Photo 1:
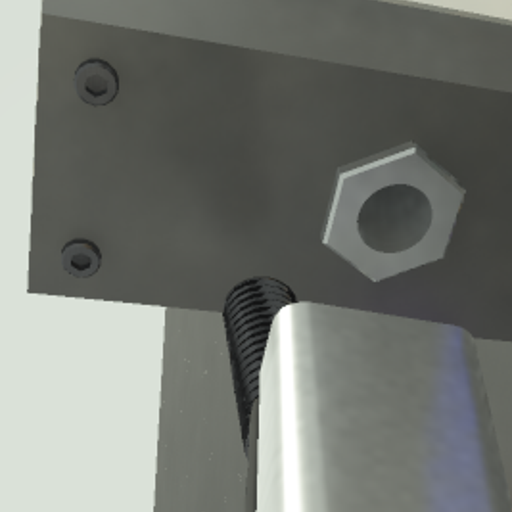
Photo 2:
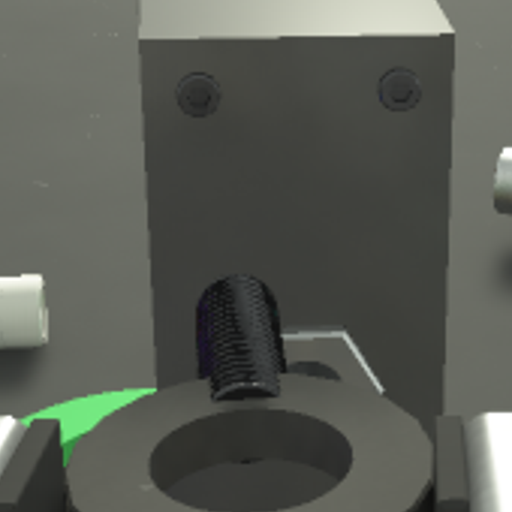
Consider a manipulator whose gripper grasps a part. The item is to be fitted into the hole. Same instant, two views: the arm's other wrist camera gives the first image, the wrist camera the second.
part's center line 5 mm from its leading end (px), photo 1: [265, 334]
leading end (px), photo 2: [236, 308]
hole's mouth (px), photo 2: [305, 396]
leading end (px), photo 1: [259, 307]

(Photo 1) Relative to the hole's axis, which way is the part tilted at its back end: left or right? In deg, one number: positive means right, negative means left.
0
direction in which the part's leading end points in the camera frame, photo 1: [-0.15, -0.66, 0.73]
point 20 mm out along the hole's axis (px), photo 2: [322, 497]

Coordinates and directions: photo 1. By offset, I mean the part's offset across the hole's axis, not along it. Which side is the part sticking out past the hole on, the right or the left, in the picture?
left

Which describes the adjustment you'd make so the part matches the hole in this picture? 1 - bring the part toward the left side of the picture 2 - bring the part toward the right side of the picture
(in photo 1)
2
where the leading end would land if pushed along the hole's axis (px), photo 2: [232, 269]
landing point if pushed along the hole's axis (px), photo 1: [250, 261]
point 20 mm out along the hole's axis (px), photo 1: [438, 322]
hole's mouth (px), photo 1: [394, 219]
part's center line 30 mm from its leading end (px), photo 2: [251, 471]
